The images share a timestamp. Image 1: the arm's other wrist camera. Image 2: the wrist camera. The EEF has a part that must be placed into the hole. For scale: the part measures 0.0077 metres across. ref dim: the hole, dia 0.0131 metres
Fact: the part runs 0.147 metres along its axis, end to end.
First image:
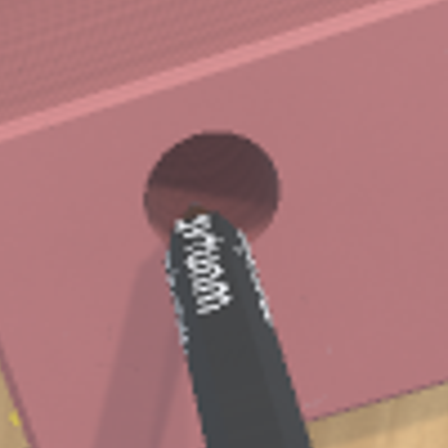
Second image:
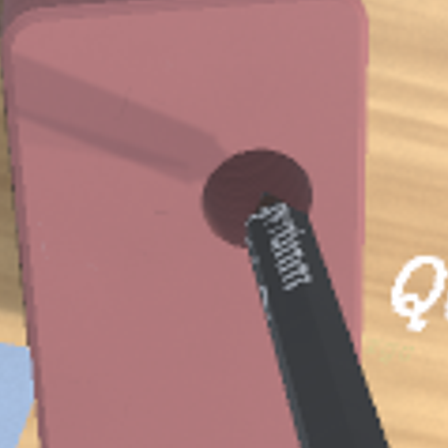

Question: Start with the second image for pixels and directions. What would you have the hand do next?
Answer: It's lined up and straight, so guide it straight in.
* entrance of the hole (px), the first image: [212, 196]
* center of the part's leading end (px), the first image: [193, 206]
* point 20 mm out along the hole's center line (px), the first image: [238, 289]
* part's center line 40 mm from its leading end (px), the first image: [250, 418]
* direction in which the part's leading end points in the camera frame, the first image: [-0.02, -0.57, 0.82]
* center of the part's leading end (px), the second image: [266, 194]
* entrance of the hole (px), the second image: [256, 199]
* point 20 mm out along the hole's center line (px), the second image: [281, 282]
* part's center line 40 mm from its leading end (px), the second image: [323, 383]
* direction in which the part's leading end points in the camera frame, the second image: [0.00, -0.48, 0.88]
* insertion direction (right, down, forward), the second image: [0.00, -0.48, 0.88]
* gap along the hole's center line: 2.6 mm
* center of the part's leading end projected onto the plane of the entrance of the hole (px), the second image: [263, 184]
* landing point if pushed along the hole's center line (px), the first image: [190, 195]
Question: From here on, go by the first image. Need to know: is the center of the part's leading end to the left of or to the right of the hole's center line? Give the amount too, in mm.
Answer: left, 1.9 mm
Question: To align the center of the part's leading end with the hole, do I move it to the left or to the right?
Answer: right
